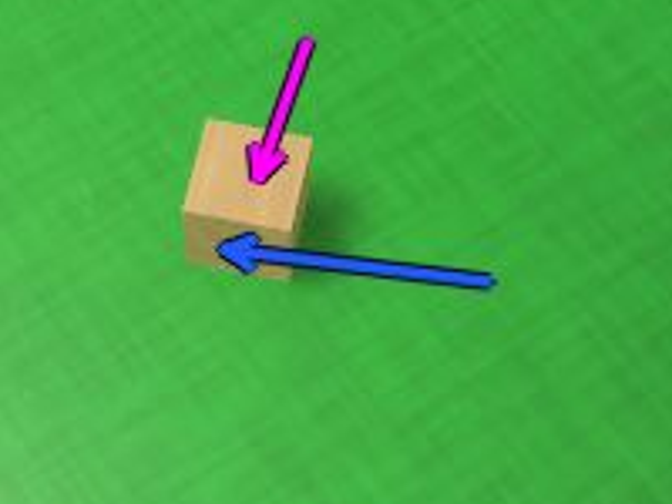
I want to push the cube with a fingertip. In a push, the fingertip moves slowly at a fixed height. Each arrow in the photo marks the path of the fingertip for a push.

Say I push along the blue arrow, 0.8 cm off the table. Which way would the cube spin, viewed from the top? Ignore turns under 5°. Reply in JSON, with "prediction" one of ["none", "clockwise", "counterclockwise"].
{"prediction": "clockwise"}
